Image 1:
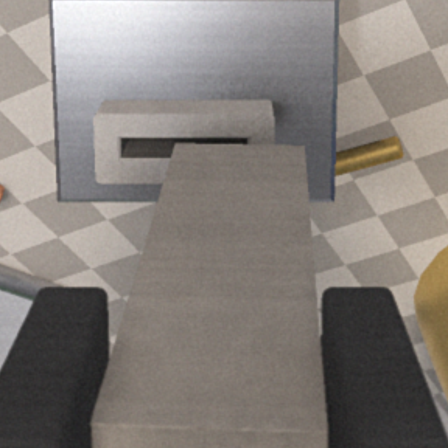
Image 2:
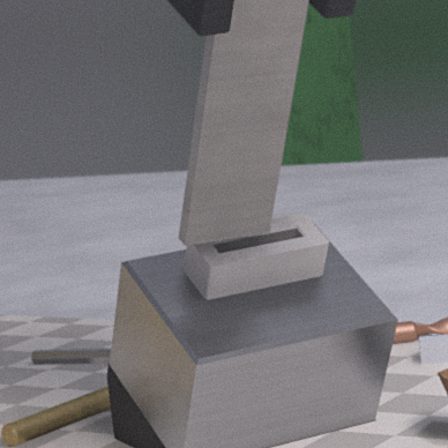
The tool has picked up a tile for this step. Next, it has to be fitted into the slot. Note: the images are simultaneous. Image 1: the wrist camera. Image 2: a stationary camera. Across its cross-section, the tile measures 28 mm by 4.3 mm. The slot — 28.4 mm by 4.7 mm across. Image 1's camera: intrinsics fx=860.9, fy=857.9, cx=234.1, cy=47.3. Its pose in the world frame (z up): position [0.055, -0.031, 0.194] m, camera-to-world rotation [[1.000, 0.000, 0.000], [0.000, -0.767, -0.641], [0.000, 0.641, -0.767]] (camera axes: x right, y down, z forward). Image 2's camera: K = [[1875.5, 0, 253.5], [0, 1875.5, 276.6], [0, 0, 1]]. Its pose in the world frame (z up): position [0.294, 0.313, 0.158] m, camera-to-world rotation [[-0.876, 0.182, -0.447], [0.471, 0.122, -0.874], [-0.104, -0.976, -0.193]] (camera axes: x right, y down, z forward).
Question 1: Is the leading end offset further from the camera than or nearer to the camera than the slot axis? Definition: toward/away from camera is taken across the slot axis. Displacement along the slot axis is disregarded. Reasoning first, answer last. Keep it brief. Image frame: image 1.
Image 1: leading end at [239, 153], slot at [184, 148]
Image 2: leading end at [224, 236], slot at [258, 239]
Let g be the gap along the axis, d the offset away from image 1's camera, and s the offset to the right in image 1
s ≈ 12.2 mm
In image 1 it looks -1.2 mm out along the axis: 0.31 g + 0.94 d - 0.1 s = -1.2
In image 2 it looks -0.8 mm out along the axis: 0.82 g + 0.5 d - 0.27 s = -0.8
Solving: g = 3.8 mm, d = -1.2 mm
Final answer: Nearer
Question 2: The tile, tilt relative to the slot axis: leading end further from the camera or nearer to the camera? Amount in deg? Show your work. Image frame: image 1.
Leading end at [239, 153]
50 mm back along its center line: [226, 272]
If it were straight, that would be at [241, 251]
The difference has a component of 22.9 px further from the camera
At about 5.78 px/mm, that's 22.9 / 5.78 = 4.0 mm
Its rear end leans asin(4.0 / 50) = 5° that way, so its leading end points nearer to the camera
Final answer: 5° nearer
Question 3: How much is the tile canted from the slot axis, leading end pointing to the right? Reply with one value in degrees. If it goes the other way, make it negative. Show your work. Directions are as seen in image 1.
Leading end at [239, 153]
50 mm back along its center line: [226, 272]
If it were straight, that would be at [241, 251]
The difference has a component of 12.8 px to the left
At about 6.22 px/mm, that's 12.8 / 6.22 = 2.1 mm
Its rear end leans asin(2.1 / 50) = 2° that way, so its leading end points to the right
Final answer: 2
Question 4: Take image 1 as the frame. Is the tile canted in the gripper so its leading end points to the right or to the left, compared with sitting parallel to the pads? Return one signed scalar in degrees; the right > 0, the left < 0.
3
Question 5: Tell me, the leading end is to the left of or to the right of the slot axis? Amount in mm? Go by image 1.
12.2 mm right
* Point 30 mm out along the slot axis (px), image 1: [175, 198]
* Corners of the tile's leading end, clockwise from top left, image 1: [175, 143], [304, 145], [304, 163], [175, 161]
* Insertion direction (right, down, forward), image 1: [0.00, -0.19, 0.98]
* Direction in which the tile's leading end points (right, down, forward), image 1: [0.05, -0.27, 0.96]
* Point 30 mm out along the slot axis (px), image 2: [273, 154]
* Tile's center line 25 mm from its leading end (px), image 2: [235, 160]
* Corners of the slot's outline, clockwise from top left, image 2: [212, 243], [296, 226], [304, 235], [219, 252]
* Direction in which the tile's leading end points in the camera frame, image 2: [-0.14, 0.85, 0.51]
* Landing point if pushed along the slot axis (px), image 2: [222, 247]
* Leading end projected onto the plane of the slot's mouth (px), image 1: [239, 147]
